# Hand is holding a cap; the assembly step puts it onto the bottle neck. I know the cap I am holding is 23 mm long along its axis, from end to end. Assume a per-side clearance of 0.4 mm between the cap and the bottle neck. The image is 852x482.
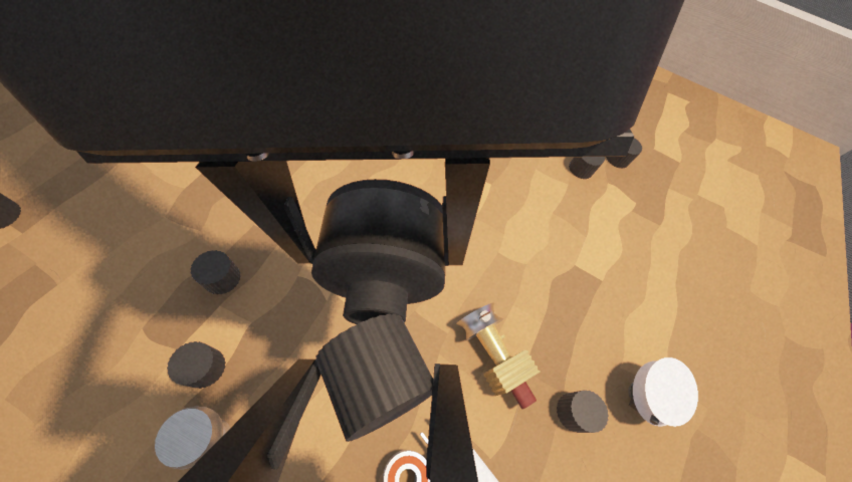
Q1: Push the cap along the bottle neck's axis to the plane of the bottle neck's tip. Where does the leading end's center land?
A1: (365, 305)
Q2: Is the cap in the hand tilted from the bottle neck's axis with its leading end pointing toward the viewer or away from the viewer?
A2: away
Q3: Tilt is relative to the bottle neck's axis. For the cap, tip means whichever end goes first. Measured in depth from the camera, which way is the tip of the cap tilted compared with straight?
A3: Away from the camera
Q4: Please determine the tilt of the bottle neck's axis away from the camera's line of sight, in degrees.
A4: 73.9
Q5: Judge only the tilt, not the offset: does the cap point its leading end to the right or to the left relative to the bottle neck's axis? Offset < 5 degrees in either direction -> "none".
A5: left
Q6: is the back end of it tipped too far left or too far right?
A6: right
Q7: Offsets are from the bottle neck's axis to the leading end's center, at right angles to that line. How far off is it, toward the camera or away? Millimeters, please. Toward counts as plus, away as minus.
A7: +15.0 mm
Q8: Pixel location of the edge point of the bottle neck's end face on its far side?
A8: (372, 327)
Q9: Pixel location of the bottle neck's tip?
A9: (374, 319)
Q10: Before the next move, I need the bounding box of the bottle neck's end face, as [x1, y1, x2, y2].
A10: [344, 310, 404, 328]
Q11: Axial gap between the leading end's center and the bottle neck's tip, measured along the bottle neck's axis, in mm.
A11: 10.7 mm
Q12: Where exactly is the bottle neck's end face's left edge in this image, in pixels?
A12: (343, 316)
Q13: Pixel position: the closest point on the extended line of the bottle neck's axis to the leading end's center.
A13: (370, 350)
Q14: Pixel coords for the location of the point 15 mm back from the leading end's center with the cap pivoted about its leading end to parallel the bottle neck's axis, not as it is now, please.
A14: (353, 393)
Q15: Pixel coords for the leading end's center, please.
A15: (360, 339)
